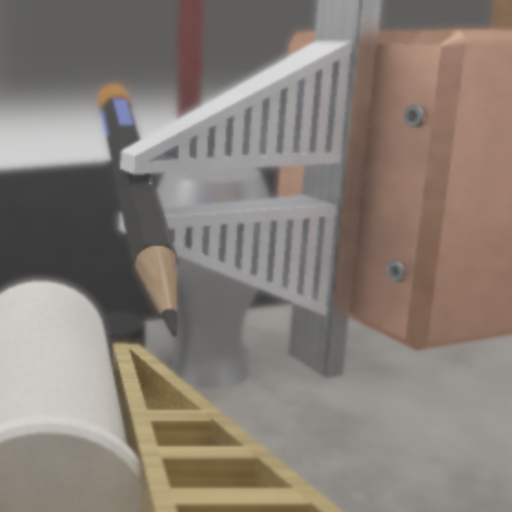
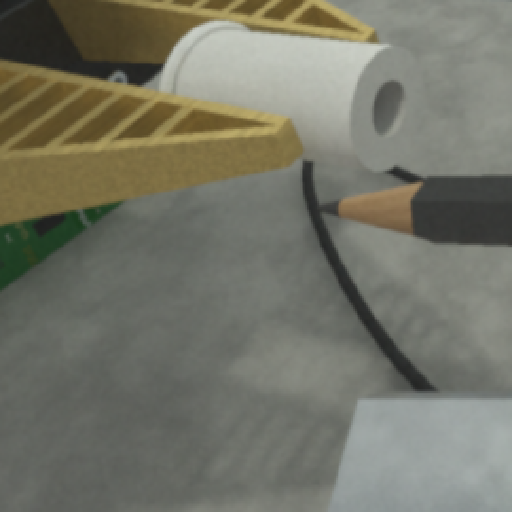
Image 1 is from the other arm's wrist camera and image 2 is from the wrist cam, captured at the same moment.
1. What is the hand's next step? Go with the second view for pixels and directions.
Tilt the gripped pencil's back end 7° down in the image and 9° farther from the camera, pivoting on its leading end. Move the gripped pencil 16.2 mm up in the image and 14.6 mm farther from the camera. Then slide it straight in.
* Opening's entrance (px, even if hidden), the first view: x=40, y=339
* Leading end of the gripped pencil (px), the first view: x=174, y=334
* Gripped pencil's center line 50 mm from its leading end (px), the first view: x=134, y=181
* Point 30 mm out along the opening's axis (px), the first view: x=37, y=260
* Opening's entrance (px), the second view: x=389, y=108
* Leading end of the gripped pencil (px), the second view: x=318, y=208
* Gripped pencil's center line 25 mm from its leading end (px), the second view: x=464, y=210
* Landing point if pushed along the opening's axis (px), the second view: x=309, y=206
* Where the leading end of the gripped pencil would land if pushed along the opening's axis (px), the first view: x=176, y=339
